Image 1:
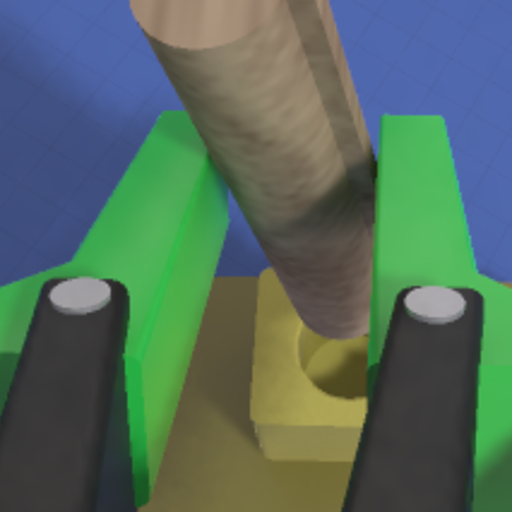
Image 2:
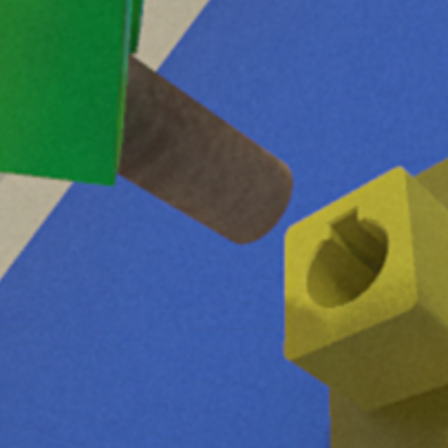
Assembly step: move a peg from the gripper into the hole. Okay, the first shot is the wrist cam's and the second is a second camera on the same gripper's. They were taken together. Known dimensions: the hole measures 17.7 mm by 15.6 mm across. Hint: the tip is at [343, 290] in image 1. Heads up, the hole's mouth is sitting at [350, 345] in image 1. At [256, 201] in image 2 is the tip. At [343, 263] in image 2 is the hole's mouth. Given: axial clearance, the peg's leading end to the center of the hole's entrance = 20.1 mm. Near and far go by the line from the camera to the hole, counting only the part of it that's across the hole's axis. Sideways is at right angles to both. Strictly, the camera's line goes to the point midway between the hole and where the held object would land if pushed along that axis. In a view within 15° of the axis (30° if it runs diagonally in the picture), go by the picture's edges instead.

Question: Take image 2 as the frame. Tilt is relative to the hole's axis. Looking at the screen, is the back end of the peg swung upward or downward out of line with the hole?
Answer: downward
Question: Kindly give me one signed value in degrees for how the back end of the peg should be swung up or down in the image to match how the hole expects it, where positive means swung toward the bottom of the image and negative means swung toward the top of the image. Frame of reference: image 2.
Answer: -4°
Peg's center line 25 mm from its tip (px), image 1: [310, 213]
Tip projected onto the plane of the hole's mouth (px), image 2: [339, 267]
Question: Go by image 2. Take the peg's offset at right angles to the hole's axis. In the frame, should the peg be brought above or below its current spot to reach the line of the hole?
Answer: Above
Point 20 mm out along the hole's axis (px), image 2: [260, 197]
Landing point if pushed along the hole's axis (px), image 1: [347, 340]
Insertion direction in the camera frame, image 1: [0.01, 0.49, 0.87]
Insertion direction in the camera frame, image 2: [0.75, 0.44, 0.49]
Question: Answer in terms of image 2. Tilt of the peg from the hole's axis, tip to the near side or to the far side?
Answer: Far side
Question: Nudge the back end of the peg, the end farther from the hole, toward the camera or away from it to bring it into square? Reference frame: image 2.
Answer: Away from it
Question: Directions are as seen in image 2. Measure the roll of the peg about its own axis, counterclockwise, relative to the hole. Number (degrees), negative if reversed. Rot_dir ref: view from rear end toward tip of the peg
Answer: 0
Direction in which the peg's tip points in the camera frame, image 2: [0.76, 0.33, 0.56]
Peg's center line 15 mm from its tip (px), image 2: [184, 155]
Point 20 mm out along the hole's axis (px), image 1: [347, 296]
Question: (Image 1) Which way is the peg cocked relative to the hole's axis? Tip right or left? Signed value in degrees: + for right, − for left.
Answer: 7
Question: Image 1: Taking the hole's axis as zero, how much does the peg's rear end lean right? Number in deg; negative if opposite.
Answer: -7
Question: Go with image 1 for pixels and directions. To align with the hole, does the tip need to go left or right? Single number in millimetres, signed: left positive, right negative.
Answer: -0.4
